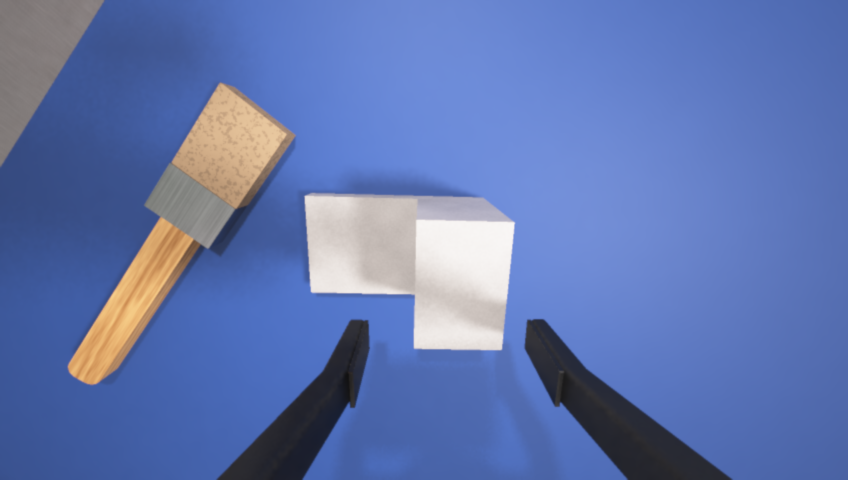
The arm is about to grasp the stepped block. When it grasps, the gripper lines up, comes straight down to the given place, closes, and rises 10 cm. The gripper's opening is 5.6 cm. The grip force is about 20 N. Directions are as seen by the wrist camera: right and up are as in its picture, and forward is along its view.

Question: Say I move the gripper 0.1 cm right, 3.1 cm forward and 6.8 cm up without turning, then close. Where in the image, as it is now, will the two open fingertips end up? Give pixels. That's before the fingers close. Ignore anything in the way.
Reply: [382, 163] and [506, 163]

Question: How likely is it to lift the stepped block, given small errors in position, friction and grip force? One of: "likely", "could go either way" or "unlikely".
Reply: unlikely
